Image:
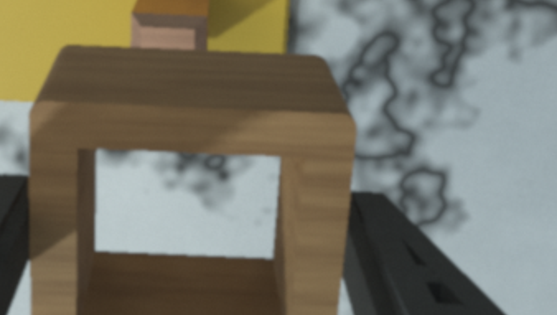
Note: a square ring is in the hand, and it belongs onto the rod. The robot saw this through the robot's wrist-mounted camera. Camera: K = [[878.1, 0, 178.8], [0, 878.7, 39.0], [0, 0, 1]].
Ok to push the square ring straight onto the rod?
No. Swing the square ring's rear end 2° left, pivoting on its leading end. Move the square ring 0.0061 m left. Then push it straight on.
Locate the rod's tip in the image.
(167, 54)
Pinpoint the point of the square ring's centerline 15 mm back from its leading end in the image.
(186, 229)
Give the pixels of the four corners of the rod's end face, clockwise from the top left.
(141, 27), (194, 29), (192, 80), (139, 78)
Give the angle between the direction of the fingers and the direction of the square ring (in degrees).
2
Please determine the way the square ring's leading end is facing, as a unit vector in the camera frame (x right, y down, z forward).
[0.01, -0.28, 0.96]
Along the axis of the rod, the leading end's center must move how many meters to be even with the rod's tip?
0.0417 m
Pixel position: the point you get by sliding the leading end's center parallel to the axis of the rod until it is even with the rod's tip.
(198, 72)
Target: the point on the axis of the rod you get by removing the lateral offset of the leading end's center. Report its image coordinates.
(144, 148)
